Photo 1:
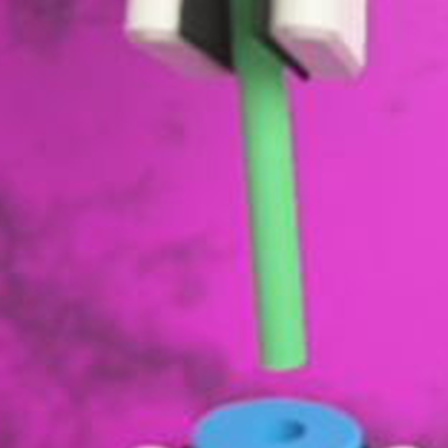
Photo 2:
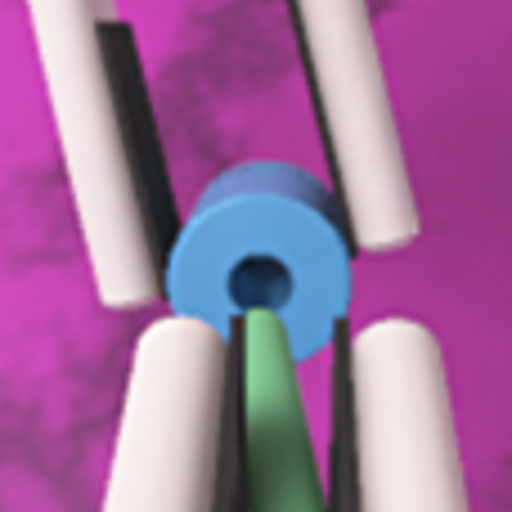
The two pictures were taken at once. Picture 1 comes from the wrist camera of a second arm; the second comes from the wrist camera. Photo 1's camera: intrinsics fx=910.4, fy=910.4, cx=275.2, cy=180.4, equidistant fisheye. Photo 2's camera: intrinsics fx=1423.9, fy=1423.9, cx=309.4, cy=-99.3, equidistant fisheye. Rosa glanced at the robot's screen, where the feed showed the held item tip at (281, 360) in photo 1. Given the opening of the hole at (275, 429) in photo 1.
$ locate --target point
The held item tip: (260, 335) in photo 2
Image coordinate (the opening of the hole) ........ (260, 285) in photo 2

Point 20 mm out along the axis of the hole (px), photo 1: (275, 242)
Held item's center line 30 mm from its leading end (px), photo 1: (259, 71)
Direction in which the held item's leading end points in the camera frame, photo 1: [0.07, 0.99, 0.13]
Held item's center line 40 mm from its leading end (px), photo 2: (285, 498)
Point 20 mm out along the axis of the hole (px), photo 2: (251, 340)
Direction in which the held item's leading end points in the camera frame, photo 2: [-0.07, 0.04, 1.00]
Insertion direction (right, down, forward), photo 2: [0.00, 0.04, 1.00]
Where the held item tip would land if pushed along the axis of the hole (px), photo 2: (262, 318)
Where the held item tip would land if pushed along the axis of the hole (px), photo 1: (280, 417)
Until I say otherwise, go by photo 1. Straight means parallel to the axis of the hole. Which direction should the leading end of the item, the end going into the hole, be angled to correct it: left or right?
left
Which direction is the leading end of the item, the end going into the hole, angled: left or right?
right
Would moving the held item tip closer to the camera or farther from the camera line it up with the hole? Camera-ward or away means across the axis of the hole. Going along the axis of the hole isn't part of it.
Closer
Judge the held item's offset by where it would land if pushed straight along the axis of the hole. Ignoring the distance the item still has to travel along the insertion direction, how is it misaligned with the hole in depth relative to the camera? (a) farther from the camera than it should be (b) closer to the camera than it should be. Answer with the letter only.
a
